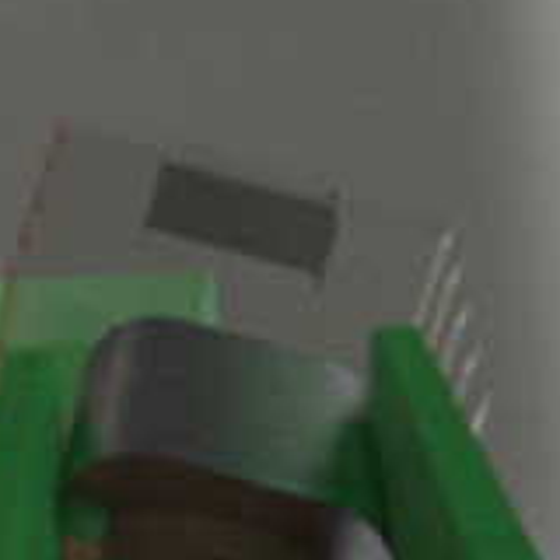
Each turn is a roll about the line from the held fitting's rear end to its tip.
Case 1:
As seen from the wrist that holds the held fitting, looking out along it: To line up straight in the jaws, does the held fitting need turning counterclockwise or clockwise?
counterclockwise
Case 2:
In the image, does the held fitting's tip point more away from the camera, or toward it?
away
